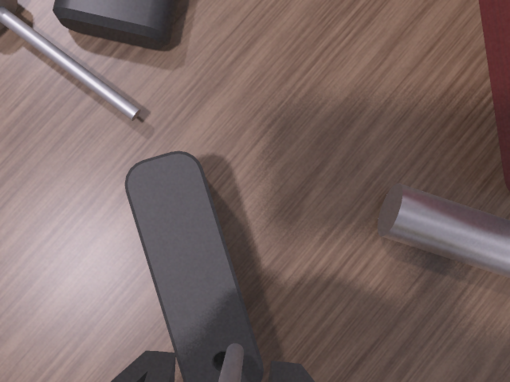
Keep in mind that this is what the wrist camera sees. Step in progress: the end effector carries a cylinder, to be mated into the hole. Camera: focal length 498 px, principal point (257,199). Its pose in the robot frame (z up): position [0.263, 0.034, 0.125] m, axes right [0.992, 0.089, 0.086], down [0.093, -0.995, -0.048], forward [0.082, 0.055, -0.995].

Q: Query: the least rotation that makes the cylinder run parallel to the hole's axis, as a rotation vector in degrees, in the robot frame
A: [0, 5, 0]

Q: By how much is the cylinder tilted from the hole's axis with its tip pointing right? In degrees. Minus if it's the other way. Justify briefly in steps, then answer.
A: Tip at (235,352)
20 mm back along its center line: (230,376)
If it were straight, that would be at (239,377)
The difference has a component of 8.6 px left
At about 4.87 px/mm, that's 8.6 / 4.87 = 1.8 mm
Its tail end leans asin(1.8 / 20) = 5° that way, so its tip points right
Final answer: +5

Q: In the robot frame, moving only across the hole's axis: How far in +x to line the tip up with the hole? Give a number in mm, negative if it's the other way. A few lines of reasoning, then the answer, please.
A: Move right ≈ -2.8 mm, along [1.00, 0.09, 0.00]
Move down in the image ≈ 4.3 mm, along [0.09, -1.00, 0.00]
x: -2.8 × 1.0 + 4.3 × 0.09 = -2.4 mm
Final answer: -2.4

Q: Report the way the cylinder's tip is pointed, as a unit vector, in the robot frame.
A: [0.09, 0.00, -1.00]

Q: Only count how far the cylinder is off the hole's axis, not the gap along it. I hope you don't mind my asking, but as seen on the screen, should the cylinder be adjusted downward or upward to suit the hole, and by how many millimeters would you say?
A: Downward, 4.3 mm

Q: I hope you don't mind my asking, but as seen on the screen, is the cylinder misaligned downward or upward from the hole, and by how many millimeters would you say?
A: Upward, 4.3 mm

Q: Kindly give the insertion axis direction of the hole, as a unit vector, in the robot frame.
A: [0.00, 0.00, -1.00]

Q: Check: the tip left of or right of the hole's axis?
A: Right

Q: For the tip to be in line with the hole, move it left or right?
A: Left
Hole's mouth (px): (223,362)
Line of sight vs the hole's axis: 15°
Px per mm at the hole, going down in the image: 3.9
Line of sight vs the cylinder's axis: 14°
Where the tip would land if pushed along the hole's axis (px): (234,344)
